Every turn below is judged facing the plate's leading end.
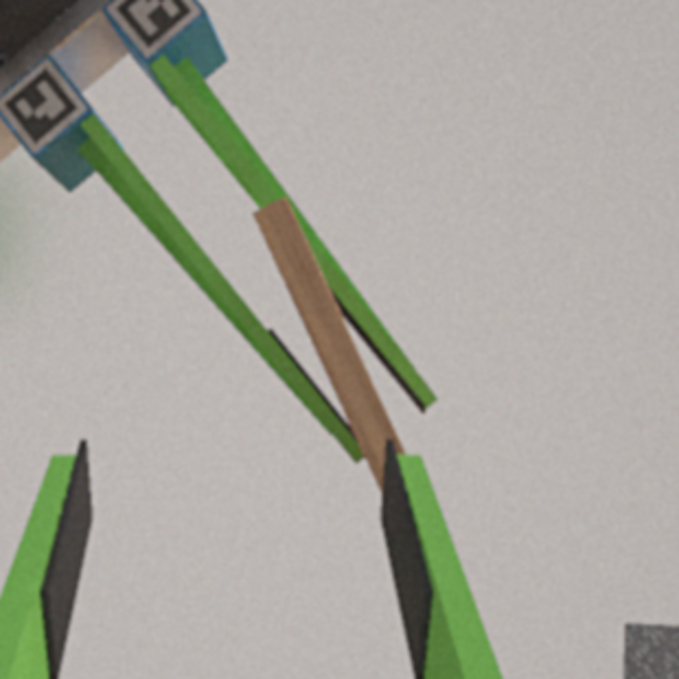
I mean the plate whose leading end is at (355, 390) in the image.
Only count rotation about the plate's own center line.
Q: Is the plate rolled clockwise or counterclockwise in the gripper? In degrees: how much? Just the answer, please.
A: Clockwise, 14°
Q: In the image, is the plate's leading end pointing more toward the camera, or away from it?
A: Toward
